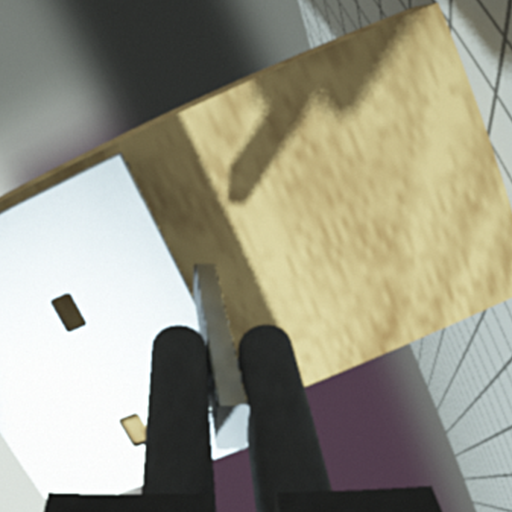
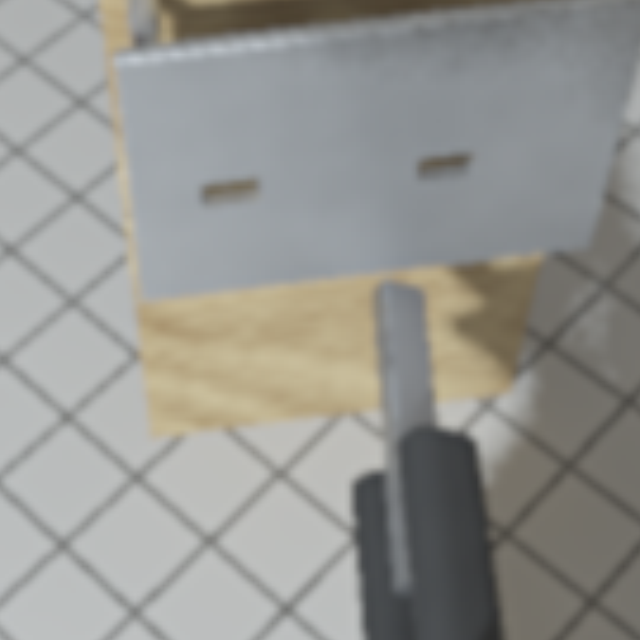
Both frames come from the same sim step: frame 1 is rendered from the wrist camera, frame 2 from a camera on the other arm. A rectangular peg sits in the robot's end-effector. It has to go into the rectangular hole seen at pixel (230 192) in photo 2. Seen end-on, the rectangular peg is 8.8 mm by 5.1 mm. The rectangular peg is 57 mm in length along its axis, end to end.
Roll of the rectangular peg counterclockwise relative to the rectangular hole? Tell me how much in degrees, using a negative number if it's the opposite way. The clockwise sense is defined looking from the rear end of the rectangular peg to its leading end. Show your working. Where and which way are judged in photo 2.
Across its leading end, its midline runs from (376, 284) to (419, 294)
Matched to the rectangular hole, that would run from (373, 290) to (422, 289)
So it's rolled about 26° clockwise
Final answer: -26
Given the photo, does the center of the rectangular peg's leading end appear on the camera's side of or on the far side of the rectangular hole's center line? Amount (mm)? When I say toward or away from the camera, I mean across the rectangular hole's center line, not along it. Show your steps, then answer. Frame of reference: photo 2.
Photo 2: leading end at (398, 289), rectangular hole at (230, 192)
Photo 1: leading end at (204, 280), rectangular hole at (135, 430)
Let g be the gap along the axis, d the offset away from photo 2's camera, and s the offset to the right in photo 2
s ≈ 24.7 mm
In photo 2 it looks 22.5 mm out along the axis: 0.79 g + 0.61 d - 0.04 s = 22.5
In photo 1 it looks -36.7 mm out along the axis: 0.53 g - 0.6 d - 0.6 s = -36.7
Solving: g = 0.9 mm, d = 37.3 mm
Final answer: Far side, 37.3 mm
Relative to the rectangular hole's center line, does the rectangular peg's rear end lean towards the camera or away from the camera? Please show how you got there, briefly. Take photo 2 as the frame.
If it were straight, the rectangular peg would be seen about 57° from end-on
It's seen about 58° from end-on
Its rear end leans 58 - 57 = 1° away from the camera, so its leading end points towards the camera
Final answer: Away
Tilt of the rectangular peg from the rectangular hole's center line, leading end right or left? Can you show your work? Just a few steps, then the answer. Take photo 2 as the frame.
Leading end at (398, 289)
20 mm back along its center line: (406, 387)
If it were straight, that would be at (421, 383)
The difference has a component of 14.6 px left
At about 5.79 px/mm, that's 14.6 / 5.79 = 2.5 mm
Its rear end leans asin(2.5 / 20) = 7° that way, so its leading end points right
Final answer: Right
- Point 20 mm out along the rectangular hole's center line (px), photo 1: (127, 474)
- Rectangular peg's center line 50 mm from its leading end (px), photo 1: (227, 403)
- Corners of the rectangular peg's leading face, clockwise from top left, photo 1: (193, 263), (215, 263), (214, 297), (193, 298)
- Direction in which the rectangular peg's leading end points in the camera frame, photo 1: [-0.05, -0.44, 0.90]
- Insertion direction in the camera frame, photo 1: [0.05, -0.36, 0.93]
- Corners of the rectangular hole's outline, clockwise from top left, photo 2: (200, 184), (260, 177), (260, 200), (202, 207)
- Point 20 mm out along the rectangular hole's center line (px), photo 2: (248, 292)
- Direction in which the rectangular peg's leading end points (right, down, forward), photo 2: [0.00, -0.82, 0.57]
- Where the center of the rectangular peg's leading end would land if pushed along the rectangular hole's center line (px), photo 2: (397, 286)
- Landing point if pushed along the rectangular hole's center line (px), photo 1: (204, 279)
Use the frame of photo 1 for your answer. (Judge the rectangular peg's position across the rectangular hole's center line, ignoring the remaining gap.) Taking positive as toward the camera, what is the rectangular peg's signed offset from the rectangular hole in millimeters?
+43.2 mm
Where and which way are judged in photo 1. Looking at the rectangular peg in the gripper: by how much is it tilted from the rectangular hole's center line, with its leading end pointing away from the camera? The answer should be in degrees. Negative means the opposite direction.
-4
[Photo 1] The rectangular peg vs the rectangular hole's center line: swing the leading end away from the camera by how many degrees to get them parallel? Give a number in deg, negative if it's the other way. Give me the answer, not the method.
4
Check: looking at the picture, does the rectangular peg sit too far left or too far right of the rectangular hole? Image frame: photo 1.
Too far right
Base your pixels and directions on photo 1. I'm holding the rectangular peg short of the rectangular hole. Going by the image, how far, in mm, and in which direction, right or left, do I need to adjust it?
11.6 mm, left
